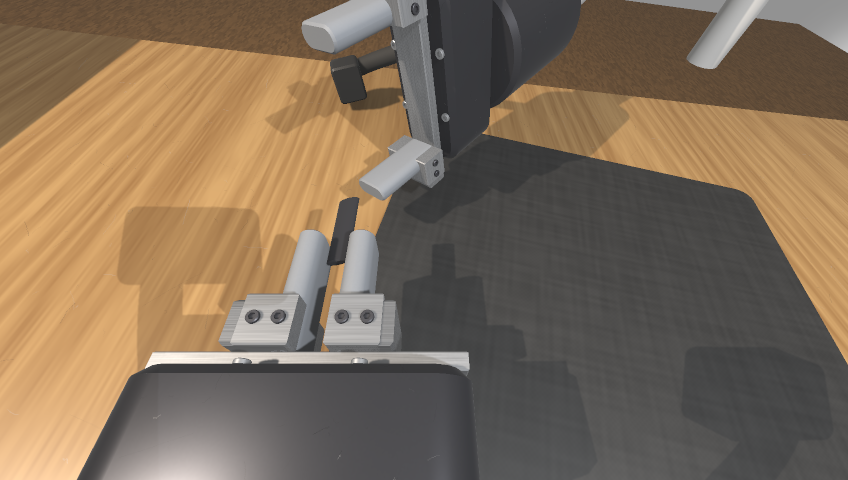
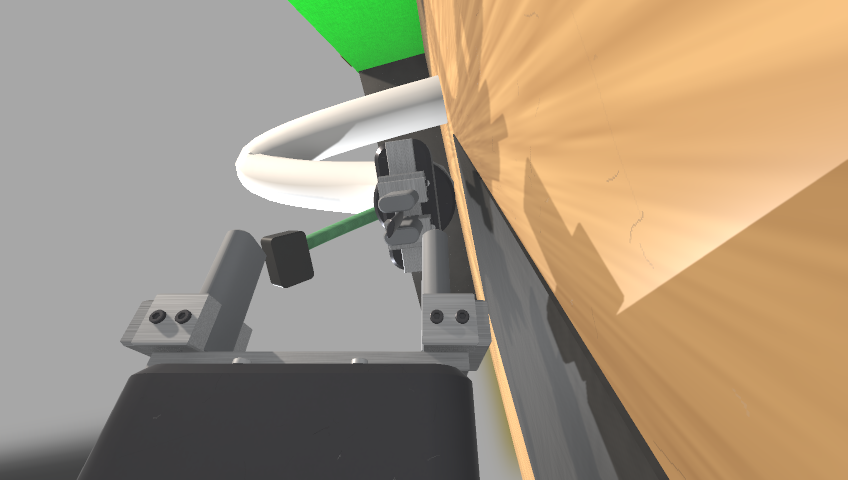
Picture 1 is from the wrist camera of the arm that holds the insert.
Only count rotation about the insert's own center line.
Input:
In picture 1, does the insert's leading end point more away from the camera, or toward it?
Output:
Away
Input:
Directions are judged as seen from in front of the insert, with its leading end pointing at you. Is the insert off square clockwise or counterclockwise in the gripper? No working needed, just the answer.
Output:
Clockwise
